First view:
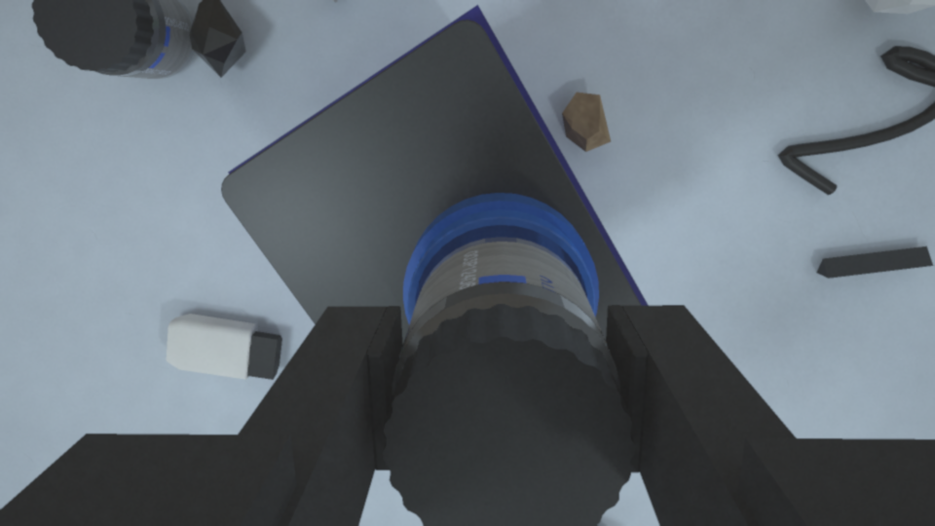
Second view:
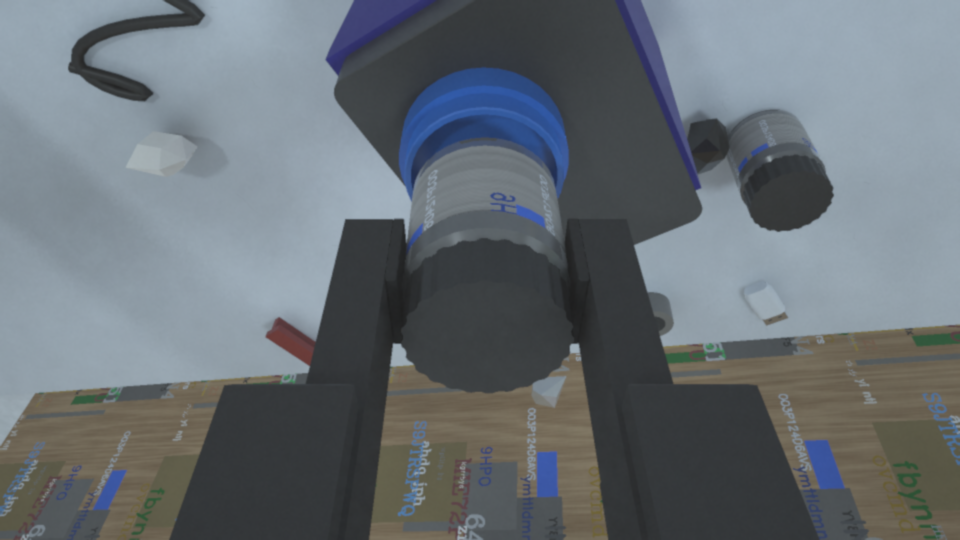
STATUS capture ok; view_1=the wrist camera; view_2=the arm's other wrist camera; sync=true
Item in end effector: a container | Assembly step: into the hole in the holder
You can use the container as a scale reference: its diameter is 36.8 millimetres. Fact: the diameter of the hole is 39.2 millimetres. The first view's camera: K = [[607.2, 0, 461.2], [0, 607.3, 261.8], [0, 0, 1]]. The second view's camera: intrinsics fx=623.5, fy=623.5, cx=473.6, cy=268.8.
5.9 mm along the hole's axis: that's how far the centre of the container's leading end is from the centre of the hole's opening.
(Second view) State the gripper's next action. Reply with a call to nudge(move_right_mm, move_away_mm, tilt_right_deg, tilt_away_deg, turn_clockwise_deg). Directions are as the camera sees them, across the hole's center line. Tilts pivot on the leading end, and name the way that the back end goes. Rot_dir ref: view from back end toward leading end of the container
nudge(0.0, -0.5, 0, 0, 0)
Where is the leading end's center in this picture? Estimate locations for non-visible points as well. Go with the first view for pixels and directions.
(501, 316)
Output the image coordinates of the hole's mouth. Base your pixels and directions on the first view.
(500, 308)
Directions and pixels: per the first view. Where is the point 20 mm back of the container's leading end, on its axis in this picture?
(503, 357)
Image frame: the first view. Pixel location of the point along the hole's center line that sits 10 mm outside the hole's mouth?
(501, 326)
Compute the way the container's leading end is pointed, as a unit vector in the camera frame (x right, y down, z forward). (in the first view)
[0.05, -0.29, 0.95]
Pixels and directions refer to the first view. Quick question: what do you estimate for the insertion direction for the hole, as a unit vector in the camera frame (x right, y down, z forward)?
[0.04, -0.29, 0.96]
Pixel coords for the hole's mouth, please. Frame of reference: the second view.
(484, 180)
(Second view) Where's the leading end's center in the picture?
(484, 195)
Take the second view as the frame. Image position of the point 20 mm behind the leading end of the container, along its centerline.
(485, 245)
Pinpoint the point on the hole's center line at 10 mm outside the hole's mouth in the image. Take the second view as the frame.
(484, 203)
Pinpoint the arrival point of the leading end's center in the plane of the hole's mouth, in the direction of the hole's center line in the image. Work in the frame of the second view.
(484, 181)
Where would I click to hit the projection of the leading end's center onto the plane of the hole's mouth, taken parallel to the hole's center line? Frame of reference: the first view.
(500, 306)
